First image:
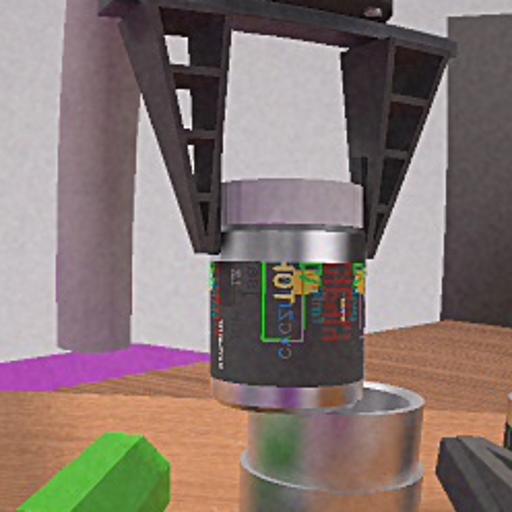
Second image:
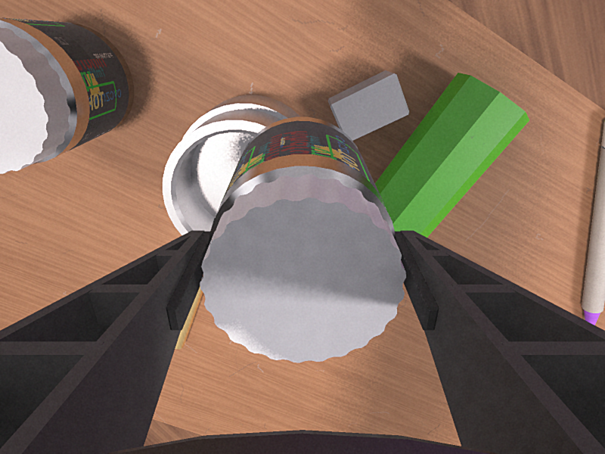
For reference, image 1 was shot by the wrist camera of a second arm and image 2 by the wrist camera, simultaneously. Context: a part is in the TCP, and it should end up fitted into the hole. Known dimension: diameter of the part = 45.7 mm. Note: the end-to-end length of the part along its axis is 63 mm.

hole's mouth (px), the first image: (336, 393)
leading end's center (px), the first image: (286, 400)
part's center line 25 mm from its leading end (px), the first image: (287, 316)
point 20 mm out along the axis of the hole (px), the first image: (340, 332)
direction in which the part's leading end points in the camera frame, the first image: [0.01, 0.98, 0.22]
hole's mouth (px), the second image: (240, 198)
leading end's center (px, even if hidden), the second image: (301, 180)
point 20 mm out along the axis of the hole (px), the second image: (230, 222)
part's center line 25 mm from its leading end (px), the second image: (301, 210)
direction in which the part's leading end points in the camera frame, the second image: [-0.01, -0.48, 0.88]
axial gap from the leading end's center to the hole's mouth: 0.9 mm
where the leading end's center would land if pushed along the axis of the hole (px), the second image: (301, 179)
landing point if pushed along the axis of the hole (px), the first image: (285, 403)

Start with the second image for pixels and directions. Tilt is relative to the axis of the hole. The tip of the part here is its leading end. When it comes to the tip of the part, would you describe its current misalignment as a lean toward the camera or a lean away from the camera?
Toward

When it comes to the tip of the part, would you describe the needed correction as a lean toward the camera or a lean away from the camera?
Away

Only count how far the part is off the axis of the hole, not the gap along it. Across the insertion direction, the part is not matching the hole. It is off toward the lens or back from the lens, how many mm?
Toward the lens, 12.7 mm.

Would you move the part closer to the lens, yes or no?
No

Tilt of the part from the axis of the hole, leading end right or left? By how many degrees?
1 degree left

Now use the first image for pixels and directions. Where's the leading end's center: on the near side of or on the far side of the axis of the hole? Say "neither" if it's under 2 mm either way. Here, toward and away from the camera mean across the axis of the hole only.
near side
